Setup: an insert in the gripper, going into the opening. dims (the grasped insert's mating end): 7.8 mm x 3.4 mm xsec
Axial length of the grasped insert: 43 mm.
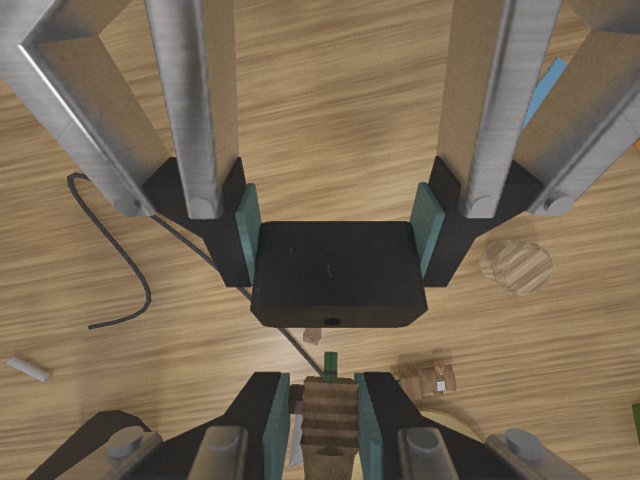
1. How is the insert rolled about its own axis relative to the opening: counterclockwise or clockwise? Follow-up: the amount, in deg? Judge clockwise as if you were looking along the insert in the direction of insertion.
Counterclockwise, 0.3°
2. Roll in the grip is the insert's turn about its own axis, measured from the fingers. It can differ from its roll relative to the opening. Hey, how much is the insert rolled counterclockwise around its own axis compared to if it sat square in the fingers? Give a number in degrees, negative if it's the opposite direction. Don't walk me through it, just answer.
0.1
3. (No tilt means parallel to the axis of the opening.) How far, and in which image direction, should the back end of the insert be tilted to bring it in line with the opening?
2.7° to the right
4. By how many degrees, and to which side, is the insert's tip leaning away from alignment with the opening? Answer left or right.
2.7 degrees, right
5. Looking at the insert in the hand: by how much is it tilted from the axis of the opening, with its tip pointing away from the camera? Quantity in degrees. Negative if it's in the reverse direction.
-6.4
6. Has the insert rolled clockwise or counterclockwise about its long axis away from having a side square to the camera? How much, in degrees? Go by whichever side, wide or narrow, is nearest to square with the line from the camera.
Clockwise, 1.5°
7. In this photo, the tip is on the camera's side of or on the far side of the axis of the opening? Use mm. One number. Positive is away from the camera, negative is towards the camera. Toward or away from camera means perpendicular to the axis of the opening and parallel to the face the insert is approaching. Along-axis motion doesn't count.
1
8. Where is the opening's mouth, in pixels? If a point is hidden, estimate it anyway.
(332, 321)
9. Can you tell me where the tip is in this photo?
(330, 351)
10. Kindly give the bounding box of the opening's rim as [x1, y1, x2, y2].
[324, 318, 341, 325]
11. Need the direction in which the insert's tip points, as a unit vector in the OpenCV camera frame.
[0.04, -0.92, 0.38]
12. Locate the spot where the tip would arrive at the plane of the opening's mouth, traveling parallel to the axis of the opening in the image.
(330, 322)
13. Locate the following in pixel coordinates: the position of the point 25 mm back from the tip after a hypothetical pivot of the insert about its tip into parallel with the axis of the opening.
(333, 474)
